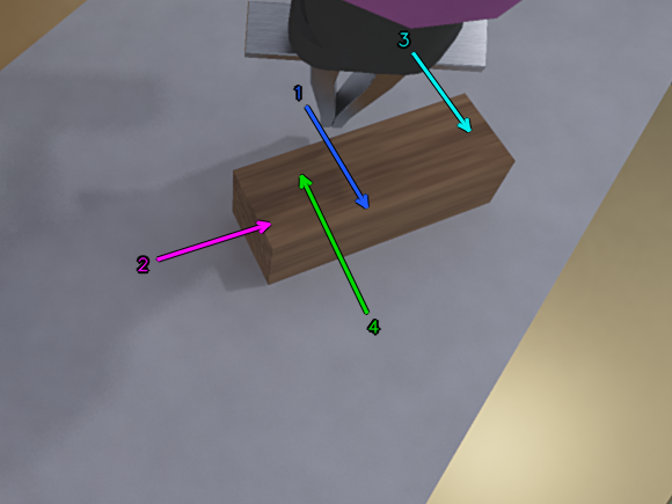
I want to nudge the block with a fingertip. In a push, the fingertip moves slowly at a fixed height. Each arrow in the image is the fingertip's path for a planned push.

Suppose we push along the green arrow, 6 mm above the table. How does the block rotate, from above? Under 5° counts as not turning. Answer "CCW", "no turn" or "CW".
CW
